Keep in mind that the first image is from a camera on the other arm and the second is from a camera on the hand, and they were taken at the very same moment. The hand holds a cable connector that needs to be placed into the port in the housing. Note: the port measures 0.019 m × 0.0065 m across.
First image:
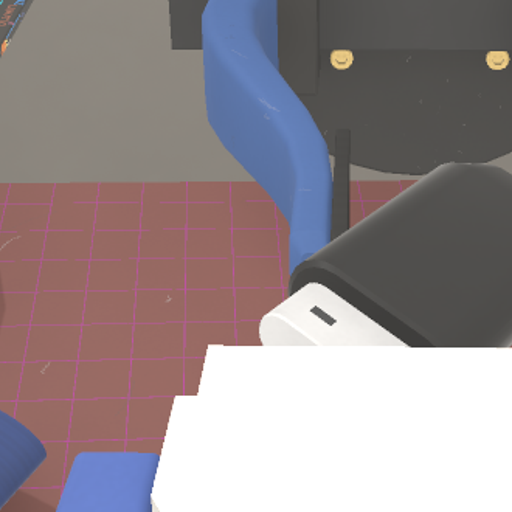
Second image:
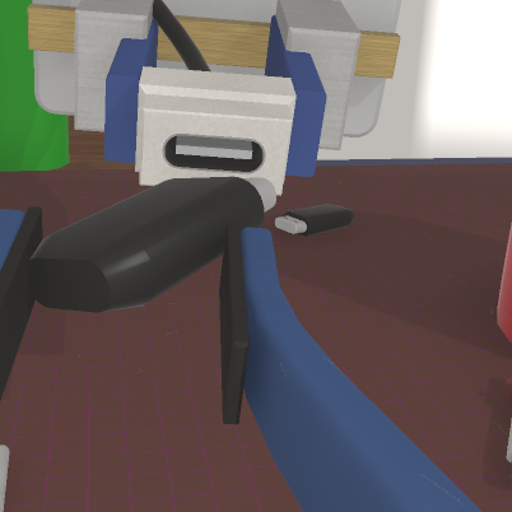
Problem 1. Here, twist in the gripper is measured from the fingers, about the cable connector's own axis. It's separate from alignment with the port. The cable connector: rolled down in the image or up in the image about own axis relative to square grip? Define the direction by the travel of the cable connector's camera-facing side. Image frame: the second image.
Up
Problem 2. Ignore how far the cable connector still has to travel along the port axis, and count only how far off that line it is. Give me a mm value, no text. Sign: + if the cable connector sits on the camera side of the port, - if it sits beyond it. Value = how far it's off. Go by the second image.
-3.6
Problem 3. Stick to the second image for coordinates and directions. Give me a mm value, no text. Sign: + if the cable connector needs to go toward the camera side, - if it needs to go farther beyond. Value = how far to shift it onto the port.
3.6
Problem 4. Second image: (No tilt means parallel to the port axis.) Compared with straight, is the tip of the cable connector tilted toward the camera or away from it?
The tip is tilted 6° away from the camera.
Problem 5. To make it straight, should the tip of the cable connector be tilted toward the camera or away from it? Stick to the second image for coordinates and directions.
The tip should be tilted 6° toward the camera.
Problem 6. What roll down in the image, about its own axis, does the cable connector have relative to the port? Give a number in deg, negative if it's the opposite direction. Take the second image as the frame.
-19
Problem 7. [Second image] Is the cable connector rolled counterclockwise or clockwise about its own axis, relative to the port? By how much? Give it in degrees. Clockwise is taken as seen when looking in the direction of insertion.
19° counterclockwise
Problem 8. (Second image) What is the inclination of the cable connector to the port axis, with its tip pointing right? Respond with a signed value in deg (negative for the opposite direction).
33
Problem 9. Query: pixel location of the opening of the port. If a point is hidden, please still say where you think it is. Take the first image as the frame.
[361, 414]
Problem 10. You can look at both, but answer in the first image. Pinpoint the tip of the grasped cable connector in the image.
[325, 374]
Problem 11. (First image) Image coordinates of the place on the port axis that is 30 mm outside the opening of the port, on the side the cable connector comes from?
[361, 259]
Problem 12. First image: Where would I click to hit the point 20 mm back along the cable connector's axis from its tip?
[424, 290]
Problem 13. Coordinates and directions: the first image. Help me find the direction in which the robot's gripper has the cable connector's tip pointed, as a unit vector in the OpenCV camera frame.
[-0.57, 0.34, -0.74]
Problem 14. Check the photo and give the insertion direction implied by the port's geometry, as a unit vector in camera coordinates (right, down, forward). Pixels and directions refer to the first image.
[-0.02, 0.40, -0.92]
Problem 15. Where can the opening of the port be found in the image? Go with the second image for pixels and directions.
[213, 153]
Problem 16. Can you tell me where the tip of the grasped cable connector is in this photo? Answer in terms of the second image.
[233, 194]
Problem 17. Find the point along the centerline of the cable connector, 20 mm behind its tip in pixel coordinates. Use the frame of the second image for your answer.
[168, 229]
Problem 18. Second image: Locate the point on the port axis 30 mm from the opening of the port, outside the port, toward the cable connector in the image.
[215, 223]
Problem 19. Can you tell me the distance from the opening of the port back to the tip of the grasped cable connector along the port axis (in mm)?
11.0
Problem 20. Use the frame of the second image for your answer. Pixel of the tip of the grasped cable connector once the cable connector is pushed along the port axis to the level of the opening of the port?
[231, 170]
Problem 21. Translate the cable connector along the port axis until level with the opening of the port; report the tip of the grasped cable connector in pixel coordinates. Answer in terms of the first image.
[322, 441]
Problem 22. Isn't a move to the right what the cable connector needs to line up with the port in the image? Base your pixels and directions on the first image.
Yes
